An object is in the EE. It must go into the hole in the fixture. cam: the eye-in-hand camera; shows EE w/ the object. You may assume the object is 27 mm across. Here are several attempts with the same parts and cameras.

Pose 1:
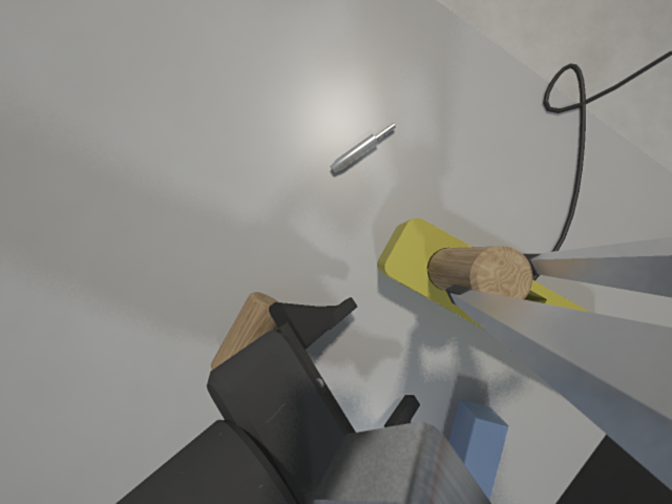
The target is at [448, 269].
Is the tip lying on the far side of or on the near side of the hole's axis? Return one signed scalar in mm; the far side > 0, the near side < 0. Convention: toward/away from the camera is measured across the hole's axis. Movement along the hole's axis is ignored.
0.0

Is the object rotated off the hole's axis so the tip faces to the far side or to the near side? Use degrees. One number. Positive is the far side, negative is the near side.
0

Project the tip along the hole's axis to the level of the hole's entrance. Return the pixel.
[448, 269]

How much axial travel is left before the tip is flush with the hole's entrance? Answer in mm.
0.1 mm

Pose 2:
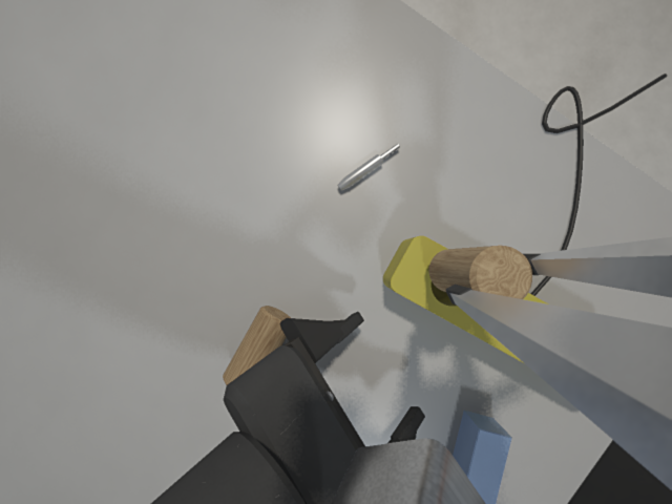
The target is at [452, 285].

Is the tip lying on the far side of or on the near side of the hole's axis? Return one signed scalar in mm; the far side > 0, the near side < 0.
-6.4

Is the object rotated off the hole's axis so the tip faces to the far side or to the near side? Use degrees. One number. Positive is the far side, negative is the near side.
0

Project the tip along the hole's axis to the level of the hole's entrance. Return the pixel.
[444, 269]

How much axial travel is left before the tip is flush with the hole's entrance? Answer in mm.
7.6 mm

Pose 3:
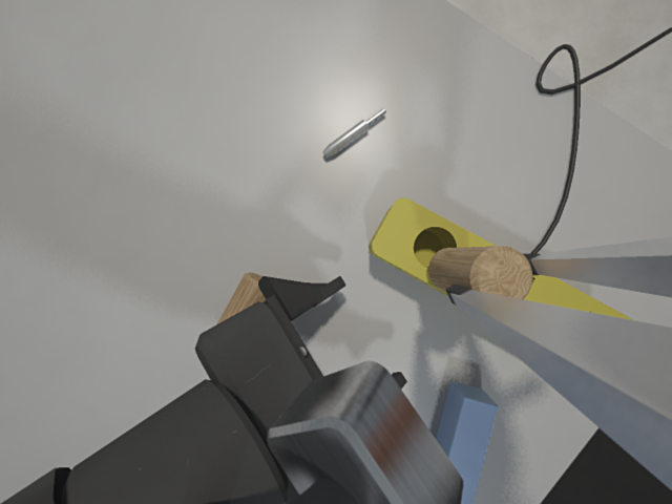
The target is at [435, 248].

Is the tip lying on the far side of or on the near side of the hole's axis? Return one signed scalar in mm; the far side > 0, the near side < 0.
8.4

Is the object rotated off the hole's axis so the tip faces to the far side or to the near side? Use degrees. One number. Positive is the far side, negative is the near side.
-3

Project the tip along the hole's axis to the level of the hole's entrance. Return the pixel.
[447, 269]

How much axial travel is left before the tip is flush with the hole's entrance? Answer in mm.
2.4 mm

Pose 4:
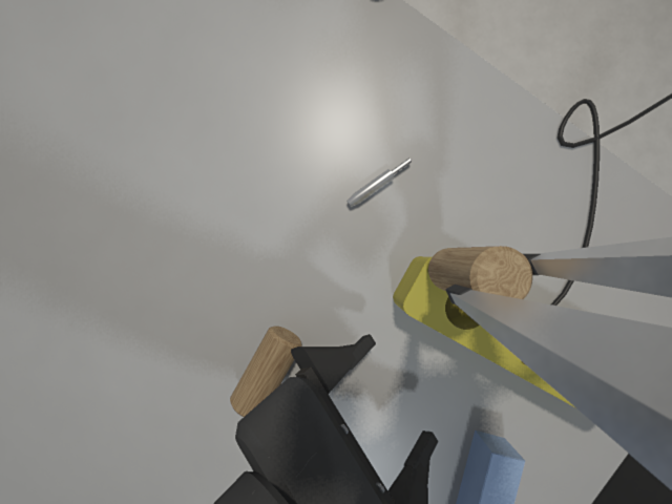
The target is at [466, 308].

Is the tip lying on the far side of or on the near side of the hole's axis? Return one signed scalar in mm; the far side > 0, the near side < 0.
-19.1

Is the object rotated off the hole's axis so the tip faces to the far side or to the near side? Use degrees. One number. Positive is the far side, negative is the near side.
0

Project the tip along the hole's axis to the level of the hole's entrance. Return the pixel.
[447, 269]

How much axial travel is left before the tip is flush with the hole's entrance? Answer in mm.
2.4 mm

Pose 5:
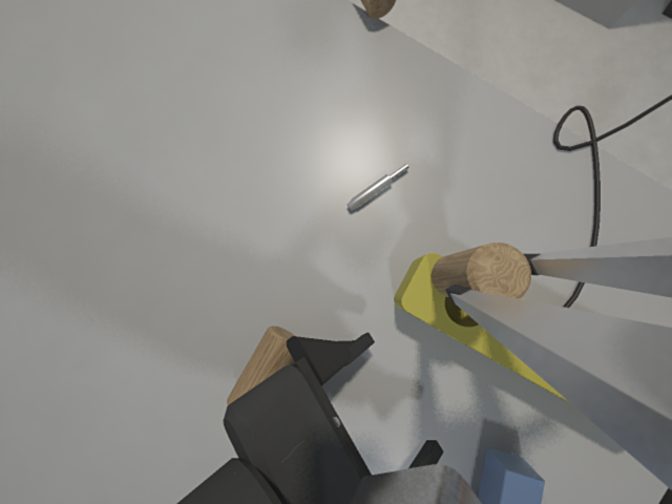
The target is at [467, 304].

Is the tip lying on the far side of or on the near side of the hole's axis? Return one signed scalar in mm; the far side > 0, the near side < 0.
-9.0

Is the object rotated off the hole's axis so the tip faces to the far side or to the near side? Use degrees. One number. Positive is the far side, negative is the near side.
-1

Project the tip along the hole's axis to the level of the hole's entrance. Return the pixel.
[452, 276]

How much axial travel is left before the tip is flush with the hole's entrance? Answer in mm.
0.3 mm
